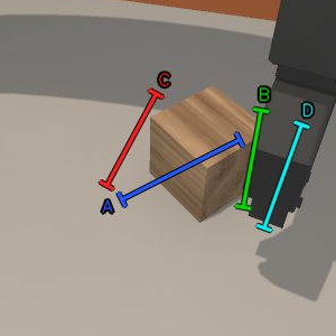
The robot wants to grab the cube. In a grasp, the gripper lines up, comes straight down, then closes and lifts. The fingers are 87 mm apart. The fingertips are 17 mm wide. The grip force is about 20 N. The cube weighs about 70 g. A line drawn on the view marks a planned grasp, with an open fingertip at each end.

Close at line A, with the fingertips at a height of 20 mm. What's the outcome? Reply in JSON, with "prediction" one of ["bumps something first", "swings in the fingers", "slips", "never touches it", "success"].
{"prediction": "success"}
